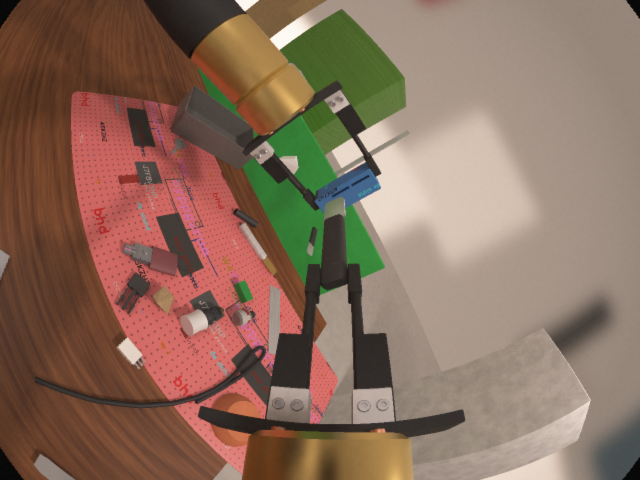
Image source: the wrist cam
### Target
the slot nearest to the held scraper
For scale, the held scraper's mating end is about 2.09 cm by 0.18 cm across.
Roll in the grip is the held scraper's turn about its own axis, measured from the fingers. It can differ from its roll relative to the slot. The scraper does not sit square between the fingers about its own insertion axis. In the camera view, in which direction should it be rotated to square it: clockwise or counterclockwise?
Clockwise

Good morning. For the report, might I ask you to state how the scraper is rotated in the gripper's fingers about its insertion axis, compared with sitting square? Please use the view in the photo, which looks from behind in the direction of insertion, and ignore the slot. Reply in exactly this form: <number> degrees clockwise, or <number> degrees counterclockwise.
23 degrees counterclockwise

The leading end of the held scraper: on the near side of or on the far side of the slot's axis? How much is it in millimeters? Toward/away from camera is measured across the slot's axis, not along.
far side, 1.8 mm

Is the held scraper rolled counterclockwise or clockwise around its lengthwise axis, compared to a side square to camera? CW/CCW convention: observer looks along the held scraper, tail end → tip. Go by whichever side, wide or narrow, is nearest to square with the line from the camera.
counterclockwise

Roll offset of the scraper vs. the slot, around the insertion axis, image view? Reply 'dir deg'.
cw 8

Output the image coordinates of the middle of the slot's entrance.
(340, 191)

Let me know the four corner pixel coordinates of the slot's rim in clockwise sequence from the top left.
(331, 195), (348, 185), (349, 187), (332, 197)

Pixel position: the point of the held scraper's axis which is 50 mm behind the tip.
(334, 226)

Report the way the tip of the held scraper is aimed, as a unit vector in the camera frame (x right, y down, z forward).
[0.04, -0.59, 0.81]

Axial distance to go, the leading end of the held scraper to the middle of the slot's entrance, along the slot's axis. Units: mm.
Hard to tell at this size: probably 11 to 38 mm. A closer look would help.

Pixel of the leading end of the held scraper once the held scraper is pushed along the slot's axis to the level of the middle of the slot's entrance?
(334, 193)
